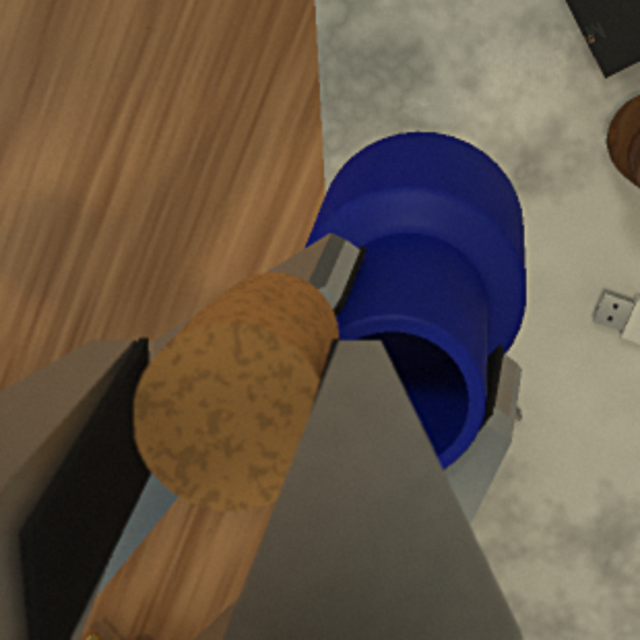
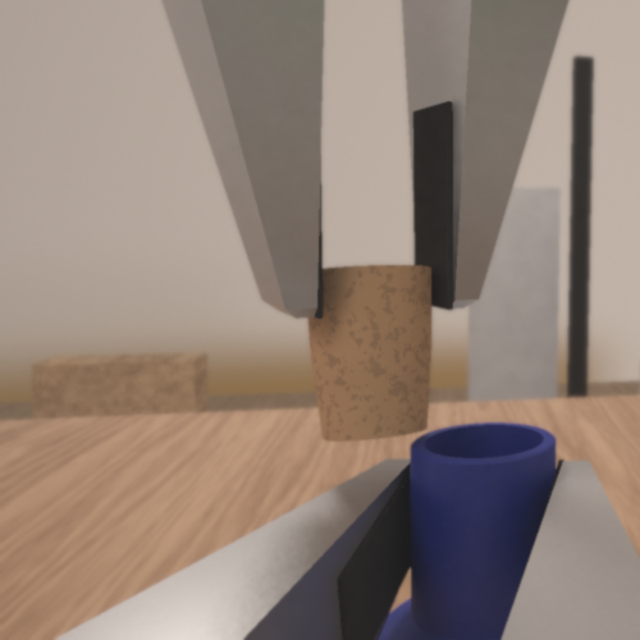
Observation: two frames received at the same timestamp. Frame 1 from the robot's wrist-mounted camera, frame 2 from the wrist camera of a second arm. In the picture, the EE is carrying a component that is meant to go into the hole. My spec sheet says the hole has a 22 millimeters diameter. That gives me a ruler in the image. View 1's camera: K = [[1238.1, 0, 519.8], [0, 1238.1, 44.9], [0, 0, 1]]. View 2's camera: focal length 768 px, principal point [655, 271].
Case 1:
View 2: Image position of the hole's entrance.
[484, 440]
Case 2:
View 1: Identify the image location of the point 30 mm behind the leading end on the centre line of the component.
[231, 416]
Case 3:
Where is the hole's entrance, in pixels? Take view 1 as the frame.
[393, 401]
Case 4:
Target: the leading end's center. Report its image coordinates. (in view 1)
[273, 335]
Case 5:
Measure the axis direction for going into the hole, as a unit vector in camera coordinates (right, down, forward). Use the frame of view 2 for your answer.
[-0.01, 1.00, 0.06]
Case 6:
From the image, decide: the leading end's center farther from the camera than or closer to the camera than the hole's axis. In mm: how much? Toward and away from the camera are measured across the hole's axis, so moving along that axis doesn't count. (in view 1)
closer, 6.3 mm
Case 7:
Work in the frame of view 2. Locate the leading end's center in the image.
[376, 433]
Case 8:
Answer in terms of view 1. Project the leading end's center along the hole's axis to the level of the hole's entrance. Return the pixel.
[275, 330]
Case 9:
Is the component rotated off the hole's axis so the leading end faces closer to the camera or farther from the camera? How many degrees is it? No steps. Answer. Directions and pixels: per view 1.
farther, 9 deg
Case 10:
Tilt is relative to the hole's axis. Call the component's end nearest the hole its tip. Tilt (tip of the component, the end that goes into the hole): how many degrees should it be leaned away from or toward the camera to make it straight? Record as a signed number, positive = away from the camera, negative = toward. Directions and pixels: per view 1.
-9°
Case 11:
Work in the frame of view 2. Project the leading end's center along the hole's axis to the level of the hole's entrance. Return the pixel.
[376, 441]
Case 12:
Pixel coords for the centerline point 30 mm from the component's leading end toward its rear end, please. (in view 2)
[369, 272]
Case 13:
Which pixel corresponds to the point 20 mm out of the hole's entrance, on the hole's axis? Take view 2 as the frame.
[484, 334]
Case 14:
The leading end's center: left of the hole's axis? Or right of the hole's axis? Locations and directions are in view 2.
left
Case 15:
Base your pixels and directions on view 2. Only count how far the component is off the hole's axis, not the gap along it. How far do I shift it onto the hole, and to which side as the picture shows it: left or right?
19.5 mm to the right
